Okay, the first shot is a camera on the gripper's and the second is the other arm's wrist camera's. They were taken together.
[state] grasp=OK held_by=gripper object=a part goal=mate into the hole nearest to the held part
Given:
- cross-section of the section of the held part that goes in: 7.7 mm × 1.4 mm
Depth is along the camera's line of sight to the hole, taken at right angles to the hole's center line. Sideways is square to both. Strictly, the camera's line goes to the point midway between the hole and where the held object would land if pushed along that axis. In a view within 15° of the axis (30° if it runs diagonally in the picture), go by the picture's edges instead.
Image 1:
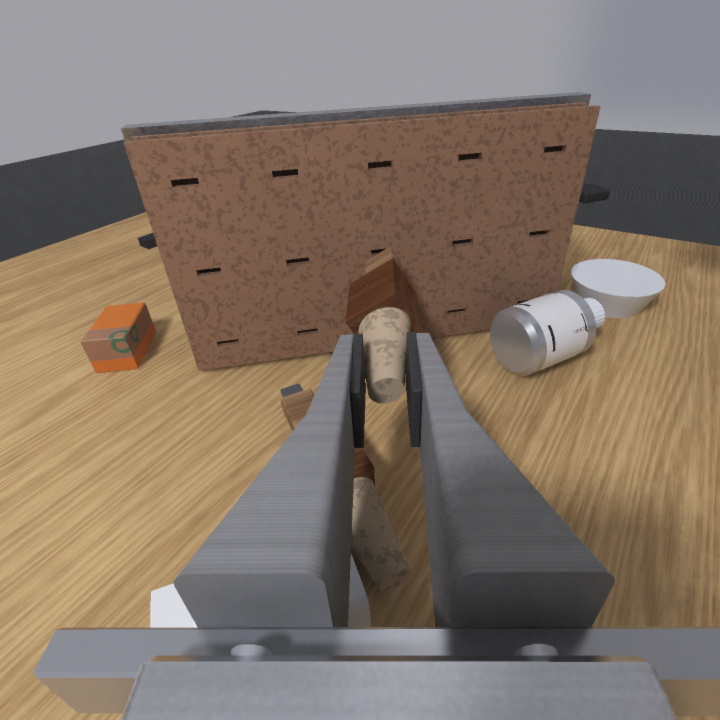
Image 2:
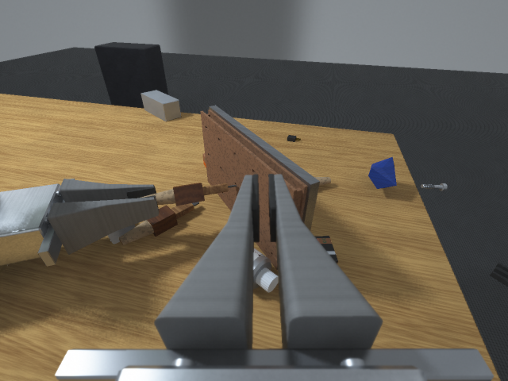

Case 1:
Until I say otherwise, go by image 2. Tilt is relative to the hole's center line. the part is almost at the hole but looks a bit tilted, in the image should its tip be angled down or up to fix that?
its tip should be angled up.
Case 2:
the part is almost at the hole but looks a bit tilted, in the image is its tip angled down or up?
its tip is angled down.
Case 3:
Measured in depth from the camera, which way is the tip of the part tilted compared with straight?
Toward the camera
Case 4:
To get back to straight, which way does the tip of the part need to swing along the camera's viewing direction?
Away from the camera
